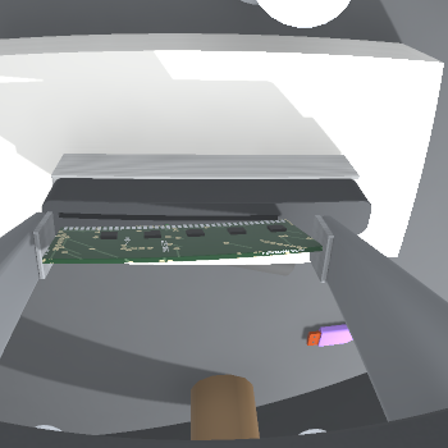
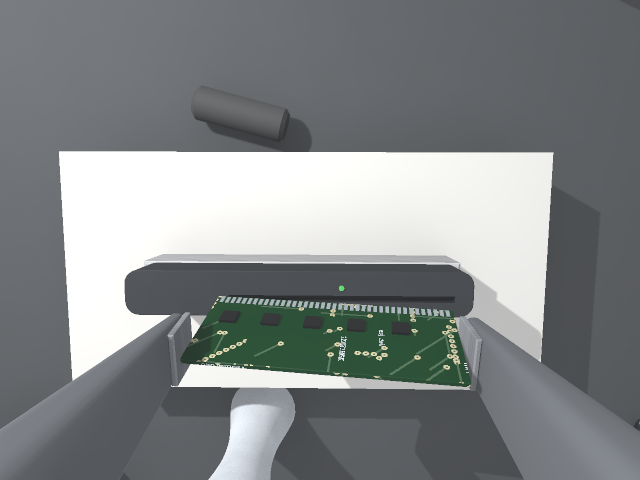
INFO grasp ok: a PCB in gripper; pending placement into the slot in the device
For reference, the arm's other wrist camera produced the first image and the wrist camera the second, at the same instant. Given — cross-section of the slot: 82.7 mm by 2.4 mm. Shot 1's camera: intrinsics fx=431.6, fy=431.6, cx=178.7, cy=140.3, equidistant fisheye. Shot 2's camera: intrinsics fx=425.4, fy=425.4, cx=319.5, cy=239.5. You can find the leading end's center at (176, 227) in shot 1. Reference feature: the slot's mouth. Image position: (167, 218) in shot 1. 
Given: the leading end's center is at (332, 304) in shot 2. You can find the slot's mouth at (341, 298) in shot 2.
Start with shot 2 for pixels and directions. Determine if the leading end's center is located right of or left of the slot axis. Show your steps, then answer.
Leading end at (332, 304), slot at (341, 298)
Gap along the axis ≈ 6.4 mm
Pushed straight in, it lands at (331, 300)
Its miss has a component of 9.6 px left
Scale that way ≈ 2.74 px/mm
Offset = 9.6 / 2.74 = 3.5 mm
So: Left

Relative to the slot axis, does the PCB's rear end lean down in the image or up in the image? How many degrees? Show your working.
Leading end at (332, 304)
30 mm back along its center line: (320, 363)
If it were straight, that would be at (333, 331)
The difference has a component of 34.0 px down in the image
At about 3.41 px/mm, that's 34.0 / 3.41 = 10.0 mm
Its rear end leans asin(10.0 / 30) = 19° that way, so its leading end points up in the image
So: 19 deg down

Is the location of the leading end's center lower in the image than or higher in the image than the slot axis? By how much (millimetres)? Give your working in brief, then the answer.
Leading end at (332, 304), slot at (341, 298)
Gap along the axis ≈ 6.4 mm
Pushed straight in, it lands at (331, 300)
Its miss has a component of 1.1 px down in the image
Scale that way ≈ 2.68 px/mm
Offset = 1.1 / 2.68 = 0.4 mm
So: 0.4 mm lower

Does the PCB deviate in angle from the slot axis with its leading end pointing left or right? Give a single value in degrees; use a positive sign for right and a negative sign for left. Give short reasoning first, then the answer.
Leading end at (332, 304)
30 mm back along its center line: (320, 363)
If it were straight, that would be at (333, 331)
The difference has a component of 12.5 px left
At about 3.52 px/mm, that's 12.5 / 3.52 = 3.6 mm
Its rear end leans asin(3.6 / 30) = 7° that way, so its leading end points right
So: 7
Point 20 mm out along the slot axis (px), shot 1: (164, 251)
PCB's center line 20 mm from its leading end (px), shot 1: (182, 243)
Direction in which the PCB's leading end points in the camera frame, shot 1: [-0.10, -0.07, 0.99]
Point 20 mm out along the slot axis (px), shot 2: (343, 314)
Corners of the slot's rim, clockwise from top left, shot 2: (231, 295), (452, 296), (451, 302), (231, 301)
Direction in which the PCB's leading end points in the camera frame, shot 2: [0.13, -0.43, 0.89]
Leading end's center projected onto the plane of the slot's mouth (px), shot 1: (176, 217)

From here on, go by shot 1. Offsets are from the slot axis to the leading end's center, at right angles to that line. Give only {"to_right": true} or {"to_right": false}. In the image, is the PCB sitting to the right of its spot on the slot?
{"to_right": true}

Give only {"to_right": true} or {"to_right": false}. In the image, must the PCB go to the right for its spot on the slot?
{"to_right": false}
